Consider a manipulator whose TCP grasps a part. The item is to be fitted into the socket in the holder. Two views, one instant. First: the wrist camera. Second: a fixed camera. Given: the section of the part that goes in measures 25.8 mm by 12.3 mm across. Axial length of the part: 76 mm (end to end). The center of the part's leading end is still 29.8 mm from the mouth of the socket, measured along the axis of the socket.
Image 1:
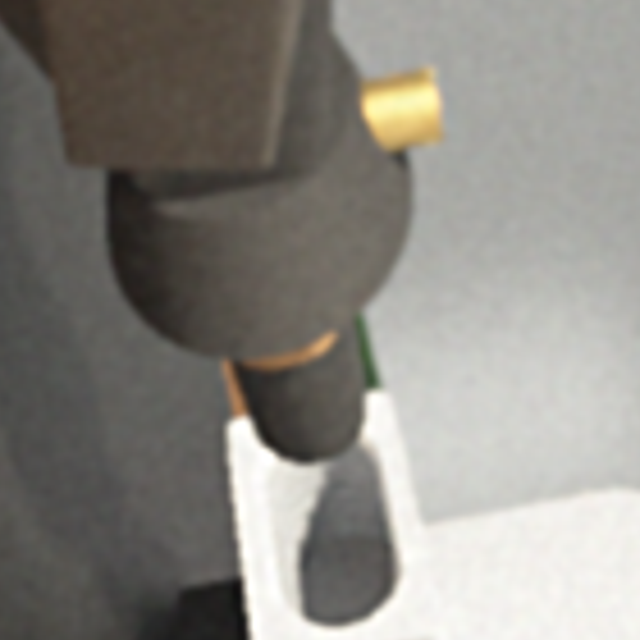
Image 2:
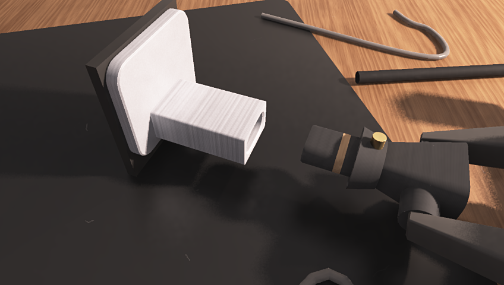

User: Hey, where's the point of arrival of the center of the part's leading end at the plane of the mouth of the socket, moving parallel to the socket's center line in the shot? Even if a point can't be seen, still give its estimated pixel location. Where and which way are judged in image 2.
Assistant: [256, 128]
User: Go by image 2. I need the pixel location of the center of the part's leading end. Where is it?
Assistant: [306, 142]
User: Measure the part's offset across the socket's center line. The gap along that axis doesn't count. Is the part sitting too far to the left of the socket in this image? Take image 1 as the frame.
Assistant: No
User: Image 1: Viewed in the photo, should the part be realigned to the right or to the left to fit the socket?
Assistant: Left
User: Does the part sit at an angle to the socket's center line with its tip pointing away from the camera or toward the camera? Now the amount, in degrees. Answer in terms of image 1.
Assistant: 0°
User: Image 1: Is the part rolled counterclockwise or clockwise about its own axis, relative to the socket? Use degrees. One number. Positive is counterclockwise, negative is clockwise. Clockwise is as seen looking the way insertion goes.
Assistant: -3
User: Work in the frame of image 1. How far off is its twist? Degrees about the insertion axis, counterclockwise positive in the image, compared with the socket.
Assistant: -3
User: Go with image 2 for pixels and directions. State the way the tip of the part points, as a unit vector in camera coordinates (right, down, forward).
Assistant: [-0.93, -0.28, 0.25]
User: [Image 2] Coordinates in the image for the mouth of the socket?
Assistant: [255, 132]
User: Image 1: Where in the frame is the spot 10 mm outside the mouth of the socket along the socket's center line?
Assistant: [311, 474]
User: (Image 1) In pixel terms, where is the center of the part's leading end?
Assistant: [306, 370]
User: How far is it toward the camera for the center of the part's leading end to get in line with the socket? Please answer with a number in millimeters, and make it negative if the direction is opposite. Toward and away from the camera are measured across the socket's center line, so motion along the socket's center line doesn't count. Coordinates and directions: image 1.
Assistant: -0.9
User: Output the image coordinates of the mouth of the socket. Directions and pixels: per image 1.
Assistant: [326, 520]
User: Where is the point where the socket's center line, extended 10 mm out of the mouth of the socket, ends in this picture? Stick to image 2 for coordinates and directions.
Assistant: [272, 137]
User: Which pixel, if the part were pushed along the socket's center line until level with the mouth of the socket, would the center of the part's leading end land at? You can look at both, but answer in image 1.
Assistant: [350, 520]
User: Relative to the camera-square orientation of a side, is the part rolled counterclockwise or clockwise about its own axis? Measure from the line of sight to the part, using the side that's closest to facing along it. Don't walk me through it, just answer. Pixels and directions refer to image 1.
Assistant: Clockwise
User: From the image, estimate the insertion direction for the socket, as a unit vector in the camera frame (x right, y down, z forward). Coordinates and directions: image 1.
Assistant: [0.26, 0.67, 0.70]
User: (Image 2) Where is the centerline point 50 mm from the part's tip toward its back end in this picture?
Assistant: [400, 170]
